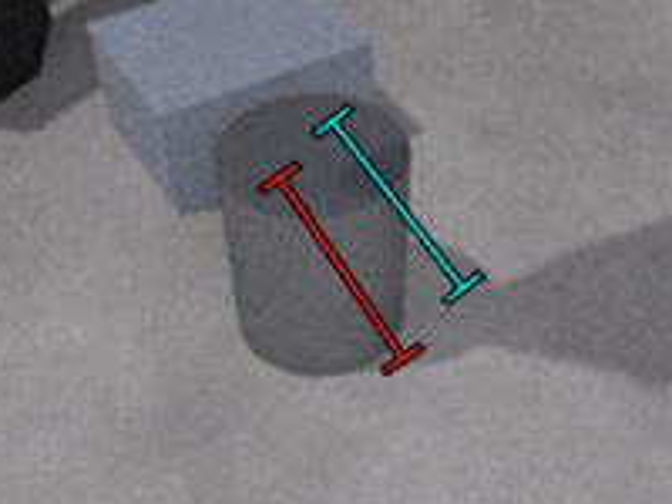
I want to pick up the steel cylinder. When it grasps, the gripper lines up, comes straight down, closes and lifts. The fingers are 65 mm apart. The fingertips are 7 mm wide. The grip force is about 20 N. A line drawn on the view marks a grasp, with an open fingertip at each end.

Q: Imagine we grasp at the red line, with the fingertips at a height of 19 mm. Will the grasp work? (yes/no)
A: yes
